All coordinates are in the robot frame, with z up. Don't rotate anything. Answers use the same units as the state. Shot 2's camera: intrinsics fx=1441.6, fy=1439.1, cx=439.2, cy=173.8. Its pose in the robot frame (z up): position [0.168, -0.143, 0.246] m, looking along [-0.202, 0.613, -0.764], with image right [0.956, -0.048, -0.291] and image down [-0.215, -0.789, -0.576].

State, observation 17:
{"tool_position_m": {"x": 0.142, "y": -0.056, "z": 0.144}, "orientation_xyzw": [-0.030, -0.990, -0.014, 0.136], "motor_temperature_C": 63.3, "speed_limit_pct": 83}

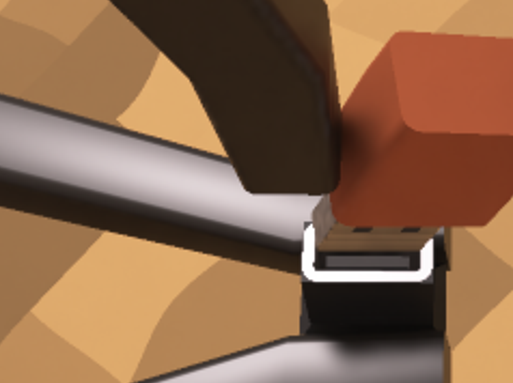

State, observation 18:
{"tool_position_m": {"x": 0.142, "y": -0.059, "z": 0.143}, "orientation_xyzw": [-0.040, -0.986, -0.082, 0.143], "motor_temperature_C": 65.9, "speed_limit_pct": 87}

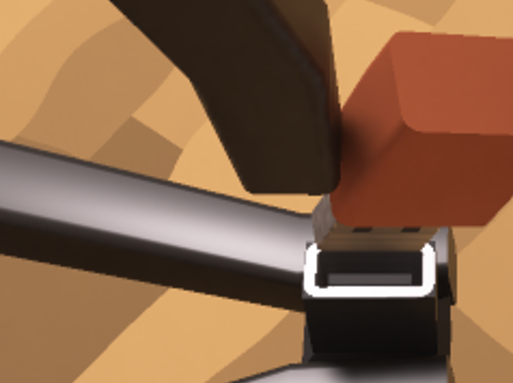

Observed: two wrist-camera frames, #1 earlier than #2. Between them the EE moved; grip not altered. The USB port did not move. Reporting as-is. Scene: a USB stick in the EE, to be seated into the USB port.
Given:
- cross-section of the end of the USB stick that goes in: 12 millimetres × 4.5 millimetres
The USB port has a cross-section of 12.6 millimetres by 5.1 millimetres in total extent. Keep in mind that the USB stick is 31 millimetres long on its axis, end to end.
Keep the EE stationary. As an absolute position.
{"x": 0.142, "y": -0.059, "z": 0.143}
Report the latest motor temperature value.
65.9 C
